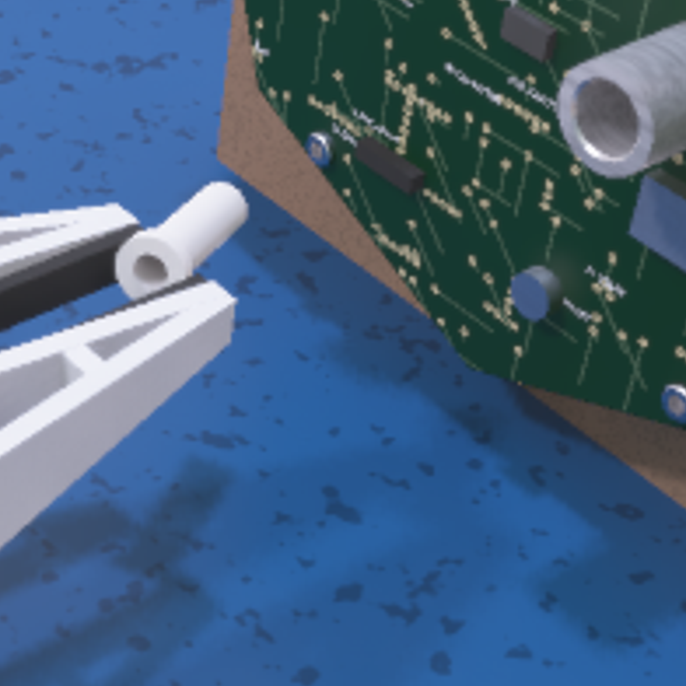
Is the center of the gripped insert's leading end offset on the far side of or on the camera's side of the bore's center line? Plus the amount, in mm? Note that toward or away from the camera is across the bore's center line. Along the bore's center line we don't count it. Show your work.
Leading end at (222, 207), bore at (604, 119)
Gap along the axis ≈ 16.1 mm
Pushed straight in, it lands at (328, 164)
Its miss has a component of 269.4 px away from the camera
Scale that way ≈ 6.13 px/mm
Offset = 269.4 / 6.13 = 43.9 mm
Final answer: far side, 43.9 mm

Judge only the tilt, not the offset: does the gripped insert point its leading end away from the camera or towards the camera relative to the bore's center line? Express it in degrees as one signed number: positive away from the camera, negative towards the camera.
28

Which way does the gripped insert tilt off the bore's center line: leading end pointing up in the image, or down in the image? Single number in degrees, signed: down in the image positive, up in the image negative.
-10
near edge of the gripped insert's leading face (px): (242, 196)
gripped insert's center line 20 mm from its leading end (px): (152, 269)
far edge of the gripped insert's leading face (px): (202, 218)
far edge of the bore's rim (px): (577, 130)
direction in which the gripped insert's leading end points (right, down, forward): [0.49, -0.39, 0.78]
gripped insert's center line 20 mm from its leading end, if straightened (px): (82, 265)
